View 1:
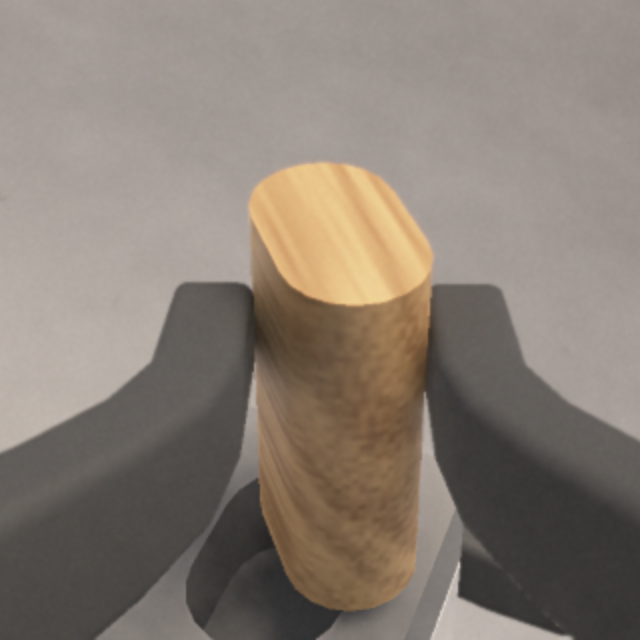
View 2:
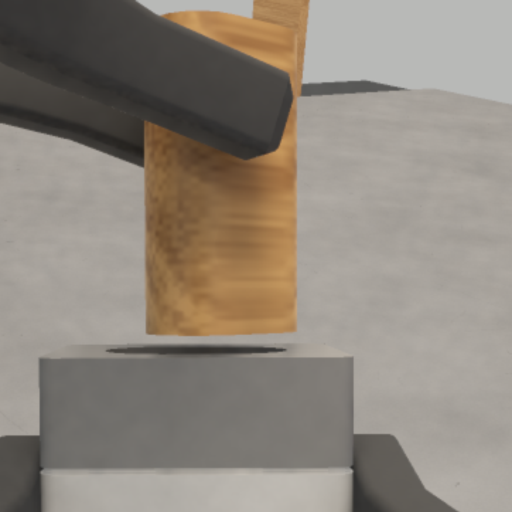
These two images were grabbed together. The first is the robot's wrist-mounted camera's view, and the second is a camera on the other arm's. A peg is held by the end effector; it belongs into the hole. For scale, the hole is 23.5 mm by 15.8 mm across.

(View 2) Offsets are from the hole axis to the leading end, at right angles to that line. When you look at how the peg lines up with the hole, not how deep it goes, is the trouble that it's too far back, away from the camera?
No

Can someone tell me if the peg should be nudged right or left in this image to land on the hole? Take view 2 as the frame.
It should be nudged left.
